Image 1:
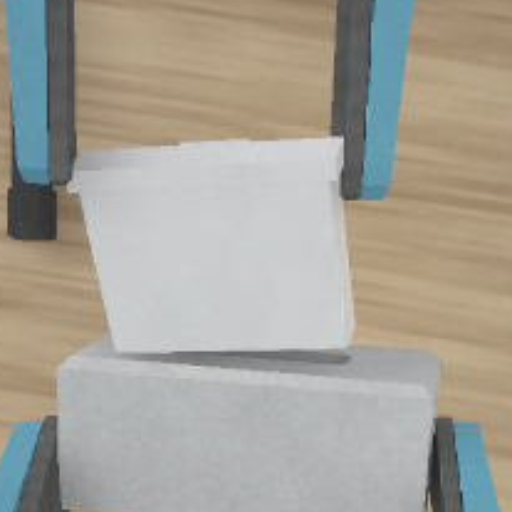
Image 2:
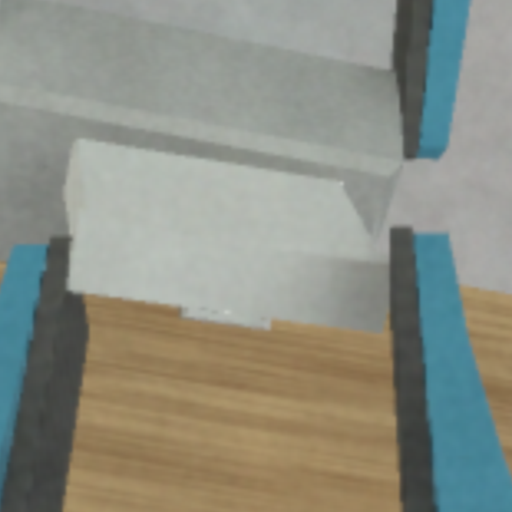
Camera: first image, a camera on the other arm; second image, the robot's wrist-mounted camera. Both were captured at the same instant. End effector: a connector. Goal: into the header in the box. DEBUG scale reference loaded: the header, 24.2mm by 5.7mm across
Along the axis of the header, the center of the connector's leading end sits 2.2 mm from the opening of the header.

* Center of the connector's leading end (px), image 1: x=235, y=340
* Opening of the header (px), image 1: x=236, y=350
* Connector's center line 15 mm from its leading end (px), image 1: x=211, y=197
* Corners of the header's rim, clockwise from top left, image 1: x=116, y=346, x=132, y=336, x=352, y=354, x=346, y=365
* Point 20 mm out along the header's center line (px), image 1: x=242, y=154
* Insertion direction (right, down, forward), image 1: [-0.06, 0.95, 0.32]
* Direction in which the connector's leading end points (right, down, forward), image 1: [0.09, 0.82, 0.56]
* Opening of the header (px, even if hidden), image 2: x=205, y=222
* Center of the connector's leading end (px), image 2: x=204, y=188
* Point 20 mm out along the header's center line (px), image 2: x=194, y=371
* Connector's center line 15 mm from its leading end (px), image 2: x=229, y=256
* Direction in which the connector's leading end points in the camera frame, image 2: [-0.21, -0.46, 0.86]
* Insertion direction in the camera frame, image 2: [-0.02, -0.67, 0.74]
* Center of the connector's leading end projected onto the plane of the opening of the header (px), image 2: x=205, y=173
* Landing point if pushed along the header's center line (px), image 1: x=235, y=361

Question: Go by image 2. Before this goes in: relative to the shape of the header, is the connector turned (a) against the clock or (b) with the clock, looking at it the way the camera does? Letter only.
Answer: b

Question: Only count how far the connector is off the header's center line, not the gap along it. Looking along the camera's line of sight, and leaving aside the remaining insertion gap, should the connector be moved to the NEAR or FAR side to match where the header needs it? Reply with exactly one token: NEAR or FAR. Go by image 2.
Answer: FAR

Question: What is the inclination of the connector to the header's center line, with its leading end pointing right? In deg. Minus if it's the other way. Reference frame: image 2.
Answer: -9.1

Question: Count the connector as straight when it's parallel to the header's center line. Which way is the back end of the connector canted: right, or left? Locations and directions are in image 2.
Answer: It's canted right.

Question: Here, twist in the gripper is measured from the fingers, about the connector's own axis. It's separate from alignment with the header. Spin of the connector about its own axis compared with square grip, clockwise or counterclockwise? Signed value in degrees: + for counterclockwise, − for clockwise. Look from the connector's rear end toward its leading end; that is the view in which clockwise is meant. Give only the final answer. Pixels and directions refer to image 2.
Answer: -15.8

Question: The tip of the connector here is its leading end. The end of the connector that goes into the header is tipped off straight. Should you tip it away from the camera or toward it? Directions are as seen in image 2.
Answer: toward

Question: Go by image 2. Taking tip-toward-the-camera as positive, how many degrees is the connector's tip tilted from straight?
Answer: -15.4 degrees

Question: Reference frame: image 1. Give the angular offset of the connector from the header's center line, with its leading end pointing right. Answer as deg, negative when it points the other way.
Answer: 10.2
